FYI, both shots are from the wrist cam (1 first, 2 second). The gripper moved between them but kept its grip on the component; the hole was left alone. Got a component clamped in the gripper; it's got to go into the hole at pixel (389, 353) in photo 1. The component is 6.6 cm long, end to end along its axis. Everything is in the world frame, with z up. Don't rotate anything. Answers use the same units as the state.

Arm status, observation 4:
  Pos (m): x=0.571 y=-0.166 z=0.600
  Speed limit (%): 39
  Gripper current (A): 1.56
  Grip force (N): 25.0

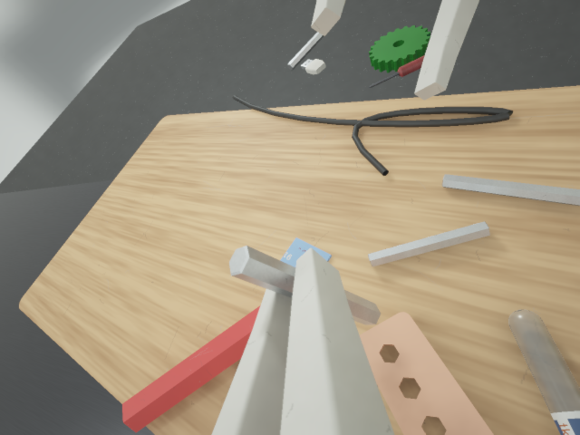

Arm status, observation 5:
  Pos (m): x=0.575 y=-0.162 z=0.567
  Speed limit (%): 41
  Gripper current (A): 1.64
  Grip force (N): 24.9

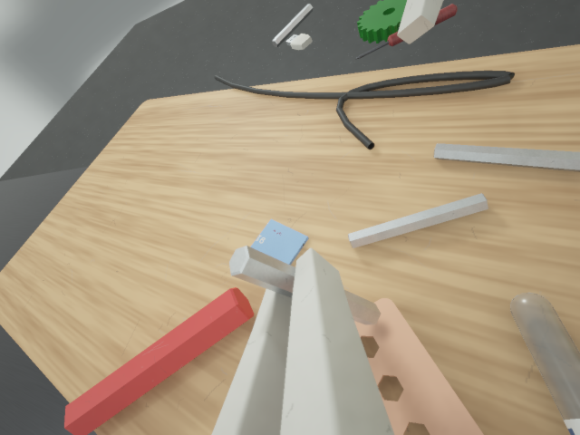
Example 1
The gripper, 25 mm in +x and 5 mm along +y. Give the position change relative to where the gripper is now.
x=0.025 y=0.005 z=0.000
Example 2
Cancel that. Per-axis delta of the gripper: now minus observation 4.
x=0.004 y=0.004 z=-0.033
